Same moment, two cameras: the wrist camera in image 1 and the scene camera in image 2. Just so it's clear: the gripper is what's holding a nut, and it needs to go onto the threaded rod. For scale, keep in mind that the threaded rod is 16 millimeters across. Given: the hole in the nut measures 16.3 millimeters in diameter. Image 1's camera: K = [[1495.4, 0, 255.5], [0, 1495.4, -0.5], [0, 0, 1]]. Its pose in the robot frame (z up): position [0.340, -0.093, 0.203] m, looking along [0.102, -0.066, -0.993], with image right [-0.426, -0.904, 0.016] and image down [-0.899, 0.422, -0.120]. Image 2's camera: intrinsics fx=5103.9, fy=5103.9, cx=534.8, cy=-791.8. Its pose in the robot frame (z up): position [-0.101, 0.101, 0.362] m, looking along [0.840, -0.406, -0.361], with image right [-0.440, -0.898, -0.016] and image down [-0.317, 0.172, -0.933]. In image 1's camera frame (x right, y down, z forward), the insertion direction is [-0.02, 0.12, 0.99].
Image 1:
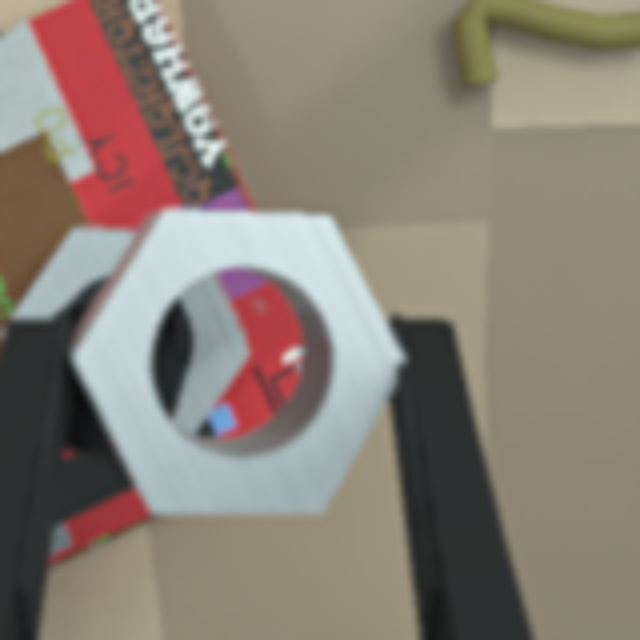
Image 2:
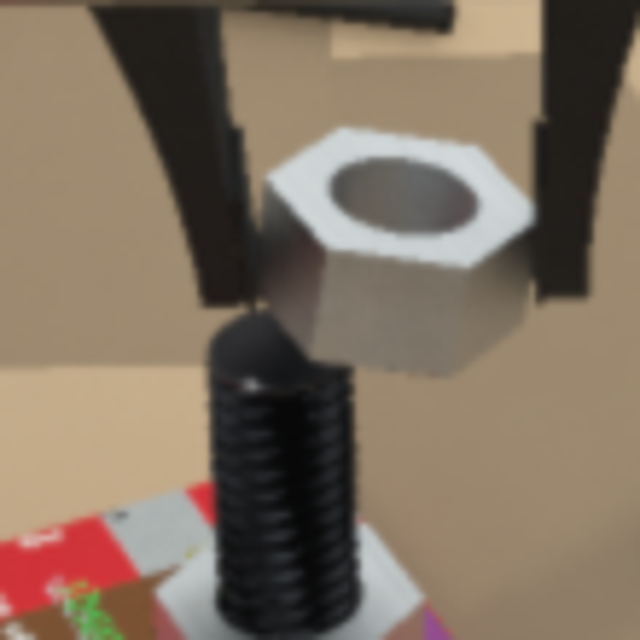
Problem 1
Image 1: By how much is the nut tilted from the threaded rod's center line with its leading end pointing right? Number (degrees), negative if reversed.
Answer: -9
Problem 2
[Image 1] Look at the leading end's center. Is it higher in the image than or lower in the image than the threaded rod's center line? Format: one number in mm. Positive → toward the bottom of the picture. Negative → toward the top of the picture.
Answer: -2.8
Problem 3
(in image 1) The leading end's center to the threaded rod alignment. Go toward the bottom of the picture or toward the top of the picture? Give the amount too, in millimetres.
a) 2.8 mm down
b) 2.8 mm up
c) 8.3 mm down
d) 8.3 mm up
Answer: a
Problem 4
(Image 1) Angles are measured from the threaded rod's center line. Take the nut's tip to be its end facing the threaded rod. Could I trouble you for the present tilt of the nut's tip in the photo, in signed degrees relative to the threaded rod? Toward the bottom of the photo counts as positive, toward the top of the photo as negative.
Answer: +3°
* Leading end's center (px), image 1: (219, 350)
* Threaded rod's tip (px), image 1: (102, 378)
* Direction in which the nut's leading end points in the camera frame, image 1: [-0.18, 0.16, 0.97]
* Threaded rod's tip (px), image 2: (278, 345)
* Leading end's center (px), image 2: (386, 307)
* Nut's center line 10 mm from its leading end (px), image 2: (398, 225)
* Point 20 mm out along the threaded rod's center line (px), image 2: (272, 182)
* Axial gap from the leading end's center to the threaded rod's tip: 2.5 mm
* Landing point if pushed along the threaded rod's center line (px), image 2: (386, 327)
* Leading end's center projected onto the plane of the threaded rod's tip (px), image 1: (219, 348)
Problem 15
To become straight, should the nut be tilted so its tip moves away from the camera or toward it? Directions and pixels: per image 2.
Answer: It should be tilted so its tip moves away from the camera.
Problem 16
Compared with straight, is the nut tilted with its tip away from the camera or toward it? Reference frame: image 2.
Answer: It's tilted with its tip toward the camera.
